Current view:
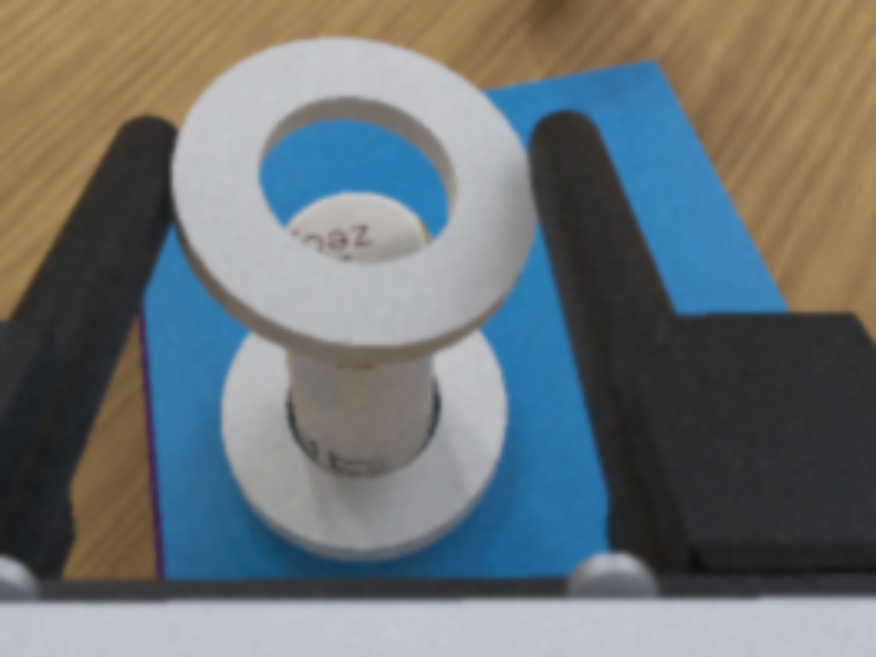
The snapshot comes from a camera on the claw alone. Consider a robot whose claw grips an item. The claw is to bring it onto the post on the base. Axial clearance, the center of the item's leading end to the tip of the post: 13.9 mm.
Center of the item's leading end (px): (352, 198)
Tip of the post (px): (353, 252)
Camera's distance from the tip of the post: 16.0 cm
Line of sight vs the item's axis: 36°
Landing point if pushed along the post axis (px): (356, 260)
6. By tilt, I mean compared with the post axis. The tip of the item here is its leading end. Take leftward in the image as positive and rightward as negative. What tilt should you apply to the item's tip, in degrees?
-11°
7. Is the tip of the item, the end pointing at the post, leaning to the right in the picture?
No
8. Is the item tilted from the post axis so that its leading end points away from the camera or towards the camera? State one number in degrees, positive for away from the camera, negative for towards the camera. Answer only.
2
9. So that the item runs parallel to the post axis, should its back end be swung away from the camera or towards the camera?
Away
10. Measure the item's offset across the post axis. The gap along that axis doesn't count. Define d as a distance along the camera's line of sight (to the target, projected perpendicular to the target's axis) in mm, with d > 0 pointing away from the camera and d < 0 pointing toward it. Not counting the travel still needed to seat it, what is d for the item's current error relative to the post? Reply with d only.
-1
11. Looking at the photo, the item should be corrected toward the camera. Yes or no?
No
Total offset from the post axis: 1 mm
